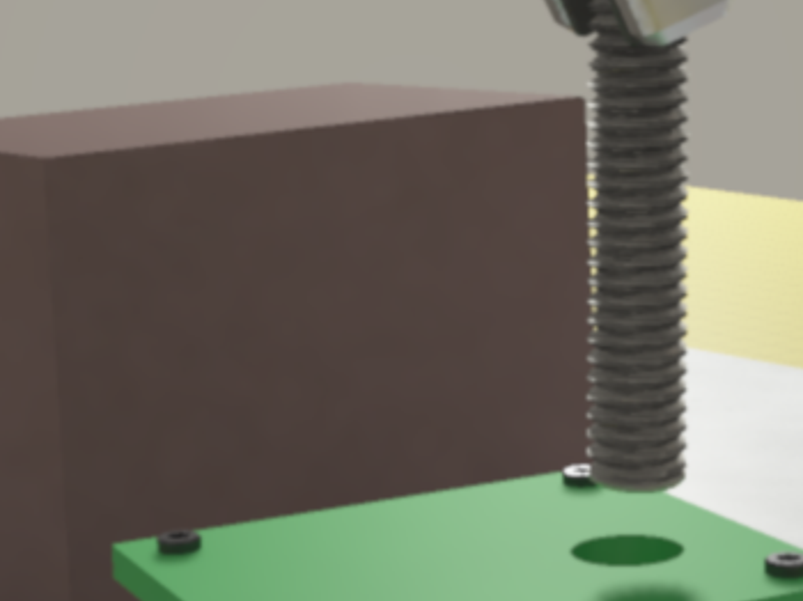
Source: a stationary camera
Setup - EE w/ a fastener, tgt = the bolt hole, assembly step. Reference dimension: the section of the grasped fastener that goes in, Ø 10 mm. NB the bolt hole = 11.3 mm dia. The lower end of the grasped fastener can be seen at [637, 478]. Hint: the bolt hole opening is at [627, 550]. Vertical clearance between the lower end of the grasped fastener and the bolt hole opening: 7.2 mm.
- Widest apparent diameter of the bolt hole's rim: 114 px
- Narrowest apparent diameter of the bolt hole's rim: 32 px
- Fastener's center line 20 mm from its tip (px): [638, 282]
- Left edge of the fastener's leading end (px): [588, 477]
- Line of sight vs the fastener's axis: 71.3°
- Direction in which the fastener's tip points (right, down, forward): [0.01, 0.98, 0.18]
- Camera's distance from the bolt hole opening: 23.3 cm
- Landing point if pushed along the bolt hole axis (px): [639, 549]
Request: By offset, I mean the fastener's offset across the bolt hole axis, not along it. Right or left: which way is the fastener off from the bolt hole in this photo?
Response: It's off to the right.
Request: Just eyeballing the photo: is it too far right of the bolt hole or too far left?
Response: It's too far right.
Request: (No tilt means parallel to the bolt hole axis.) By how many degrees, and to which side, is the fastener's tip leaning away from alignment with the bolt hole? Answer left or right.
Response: 2.2 degrees, left
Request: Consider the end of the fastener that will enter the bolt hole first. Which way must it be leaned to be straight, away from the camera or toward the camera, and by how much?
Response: Toward the camera, 4.3°
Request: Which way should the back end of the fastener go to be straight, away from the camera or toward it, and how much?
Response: Away from the camera, 4.3 degrees.
